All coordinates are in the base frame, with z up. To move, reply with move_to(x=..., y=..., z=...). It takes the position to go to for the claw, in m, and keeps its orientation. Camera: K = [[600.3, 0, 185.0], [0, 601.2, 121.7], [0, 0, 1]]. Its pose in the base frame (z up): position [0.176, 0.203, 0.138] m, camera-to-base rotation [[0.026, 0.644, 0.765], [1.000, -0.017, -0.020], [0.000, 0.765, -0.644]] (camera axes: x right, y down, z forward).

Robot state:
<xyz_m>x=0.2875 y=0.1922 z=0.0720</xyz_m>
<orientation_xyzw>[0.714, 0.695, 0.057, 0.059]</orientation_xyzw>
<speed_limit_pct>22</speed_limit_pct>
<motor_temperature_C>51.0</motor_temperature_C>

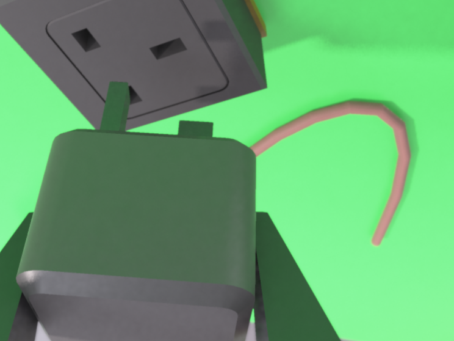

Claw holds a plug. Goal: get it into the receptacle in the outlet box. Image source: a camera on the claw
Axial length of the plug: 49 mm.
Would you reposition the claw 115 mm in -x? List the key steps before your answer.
Now at x=0.2875 y=0.1922 z=0.0720
Move by x=-0.1150 y=0.0000 z=0.0000
x: 0.2875 - 0.1150 = 0.1725
y: 0.1922 + 0.0000 = 0.1922
z: 0.0720 + 0.0000 = 0.0720
Answer: move_to(x=0.1725, y=0.1922, z=0.0720)
